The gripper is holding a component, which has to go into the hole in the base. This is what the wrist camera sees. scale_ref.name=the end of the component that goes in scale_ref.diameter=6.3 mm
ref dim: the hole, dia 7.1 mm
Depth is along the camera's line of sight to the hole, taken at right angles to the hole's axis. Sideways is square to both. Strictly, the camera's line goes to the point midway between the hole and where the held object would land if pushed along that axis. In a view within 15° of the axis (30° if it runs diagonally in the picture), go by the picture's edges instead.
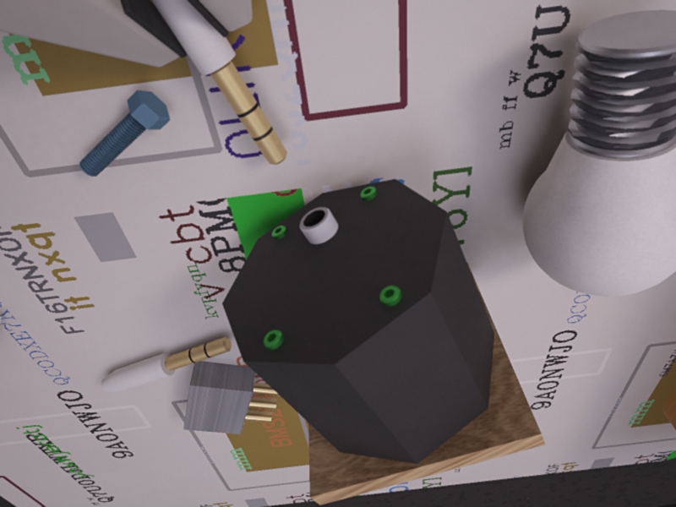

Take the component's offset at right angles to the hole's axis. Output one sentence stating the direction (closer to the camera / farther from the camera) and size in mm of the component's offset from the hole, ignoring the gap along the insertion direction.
The component is 13.7 mm farther from the camera.
